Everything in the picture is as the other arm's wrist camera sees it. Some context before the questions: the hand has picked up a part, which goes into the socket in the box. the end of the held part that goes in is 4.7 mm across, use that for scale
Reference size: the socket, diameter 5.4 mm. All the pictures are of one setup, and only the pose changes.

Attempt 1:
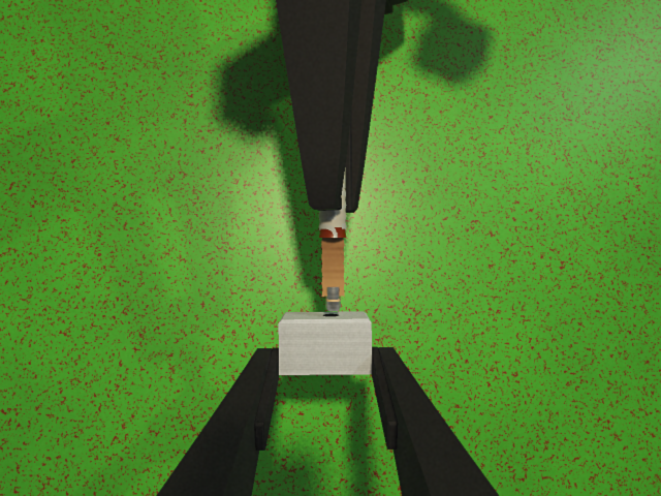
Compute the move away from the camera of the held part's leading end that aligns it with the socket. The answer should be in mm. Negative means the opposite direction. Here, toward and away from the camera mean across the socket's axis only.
2

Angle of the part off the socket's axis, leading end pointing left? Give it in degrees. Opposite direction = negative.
0

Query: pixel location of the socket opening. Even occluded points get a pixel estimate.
[330, 315]

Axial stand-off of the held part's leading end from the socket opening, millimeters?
2 mm

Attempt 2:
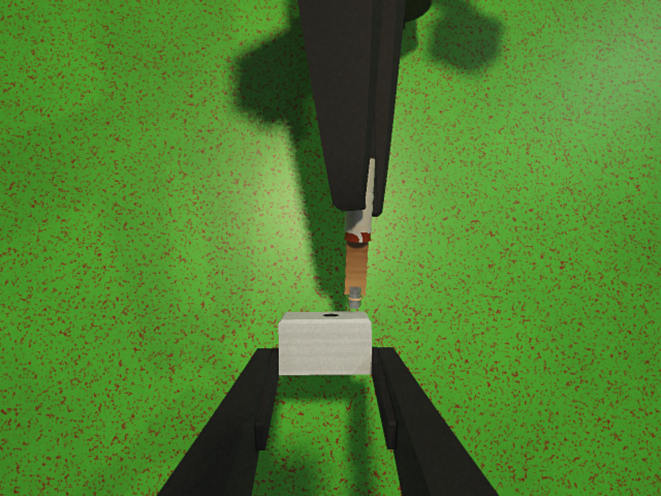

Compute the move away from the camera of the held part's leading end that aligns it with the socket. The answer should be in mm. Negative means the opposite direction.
-5

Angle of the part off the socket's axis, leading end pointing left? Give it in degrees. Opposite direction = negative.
3

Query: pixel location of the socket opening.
[330, 315]

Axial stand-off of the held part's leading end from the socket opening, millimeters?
2 mm

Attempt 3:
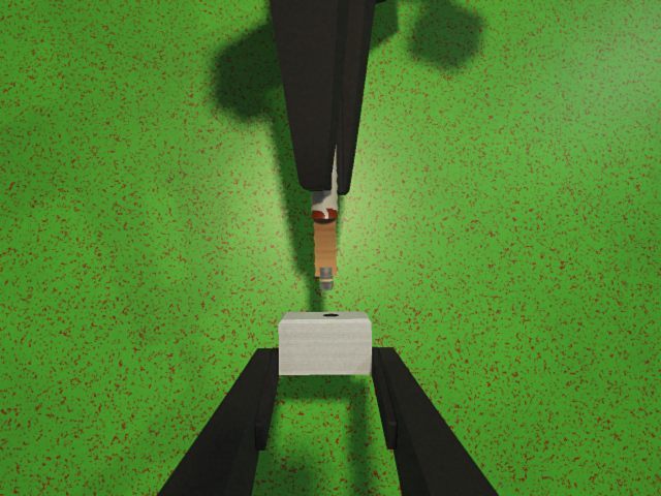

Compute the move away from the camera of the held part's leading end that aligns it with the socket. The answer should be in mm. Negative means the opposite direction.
-1

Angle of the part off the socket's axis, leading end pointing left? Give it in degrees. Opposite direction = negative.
-1

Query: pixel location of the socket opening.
[330, 315]

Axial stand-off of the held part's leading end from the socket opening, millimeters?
8 mm

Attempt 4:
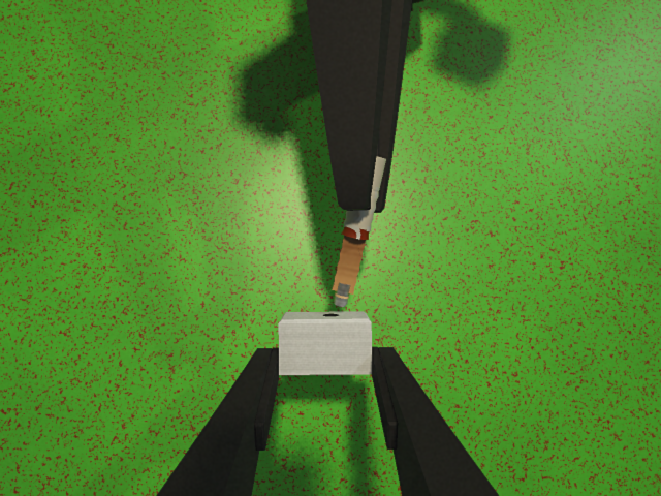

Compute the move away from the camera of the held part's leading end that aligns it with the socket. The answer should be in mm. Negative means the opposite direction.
-1

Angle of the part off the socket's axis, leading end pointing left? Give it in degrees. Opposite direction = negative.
13

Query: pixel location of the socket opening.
[330, 315]

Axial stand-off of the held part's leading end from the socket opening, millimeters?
3 mm

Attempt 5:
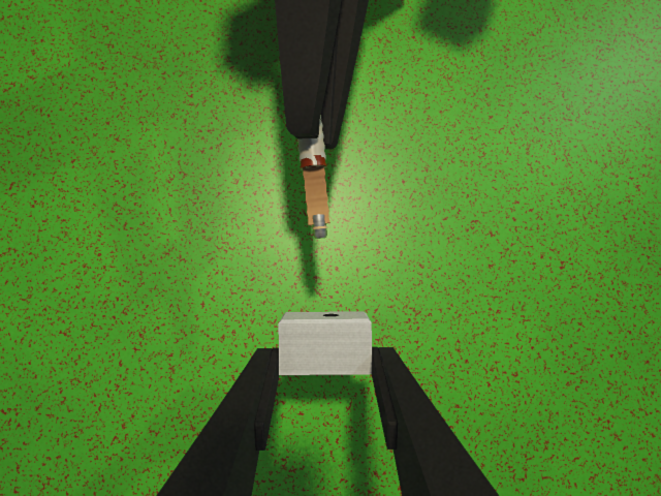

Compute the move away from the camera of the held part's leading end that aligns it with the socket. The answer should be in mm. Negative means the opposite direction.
-1

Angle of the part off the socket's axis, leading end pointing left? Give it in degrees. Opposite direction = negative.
-5

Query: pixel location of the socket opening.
[330, 315]

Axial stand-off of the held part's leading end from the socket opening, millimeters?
26 mm

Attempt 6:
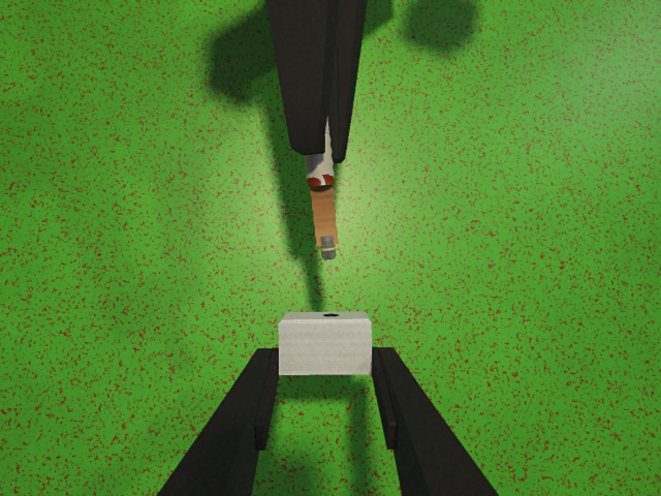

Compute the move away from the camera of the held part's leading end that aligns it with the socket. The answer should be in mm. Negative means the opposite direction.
3

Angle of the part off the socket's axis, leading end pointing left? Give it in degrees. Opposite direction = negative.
-6

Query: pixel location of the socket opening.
[330, 315]

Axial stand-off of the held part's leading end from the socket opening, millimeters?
19 mm

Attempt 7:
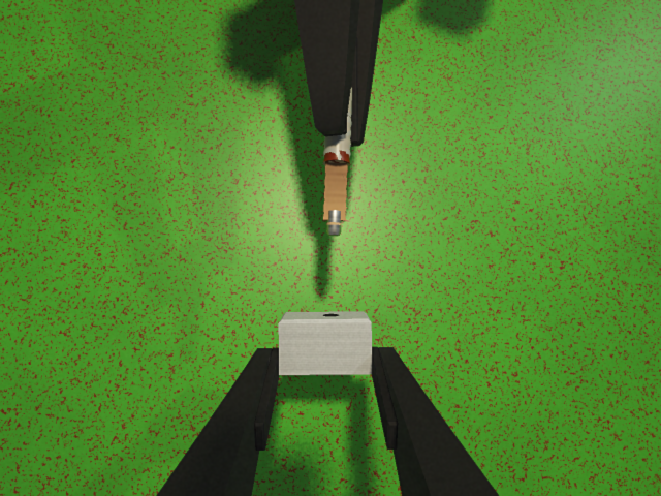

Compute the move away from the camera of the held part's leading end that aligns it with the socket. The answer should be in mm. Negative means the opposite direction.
3

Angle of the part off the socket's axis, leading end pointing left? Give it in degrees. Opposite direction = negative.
3

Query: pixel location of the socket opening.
[330, 315]

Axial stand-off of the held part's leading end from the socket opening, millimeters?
27 mm

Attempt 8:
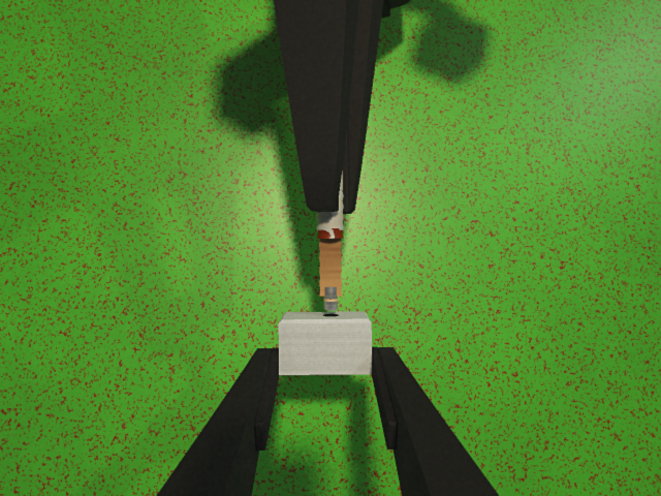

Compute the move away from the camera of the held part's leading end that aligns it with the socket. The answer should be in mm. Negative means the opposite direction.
0

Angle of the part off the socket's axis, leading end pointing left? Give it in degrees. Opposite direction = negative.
0

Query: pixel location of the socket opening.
[330, 315]

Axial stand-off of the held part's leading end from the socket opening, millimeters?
2 mm
